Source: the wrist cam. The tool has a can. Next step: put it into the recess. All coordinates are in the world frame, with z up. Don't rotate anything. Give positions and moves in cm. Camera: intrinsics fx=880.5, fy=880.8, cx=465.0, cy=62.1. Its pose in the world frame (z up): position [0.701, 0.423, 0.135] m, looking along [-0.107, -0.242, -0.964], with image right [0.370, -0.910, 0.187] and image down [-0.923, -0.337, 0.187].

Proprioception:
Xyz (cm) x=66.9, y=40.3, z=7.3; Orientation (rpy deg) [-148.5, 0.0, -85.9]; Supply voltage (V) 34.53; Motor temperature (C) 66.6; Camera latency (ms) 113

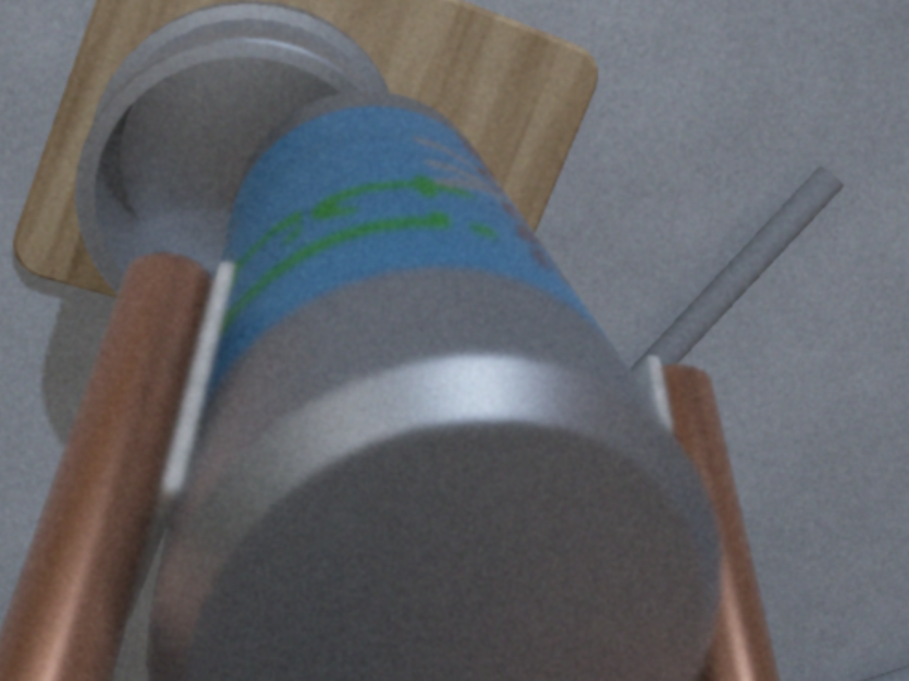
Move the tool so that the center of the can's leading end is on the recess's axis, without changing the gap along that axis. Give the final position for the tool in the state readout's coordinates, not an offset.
x=66.4, y=41.6, z=7.3

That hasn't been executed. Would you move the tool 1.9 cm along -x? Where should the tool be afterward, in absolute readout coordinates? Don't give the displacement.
x=65.0, y=40.3, z=7.3
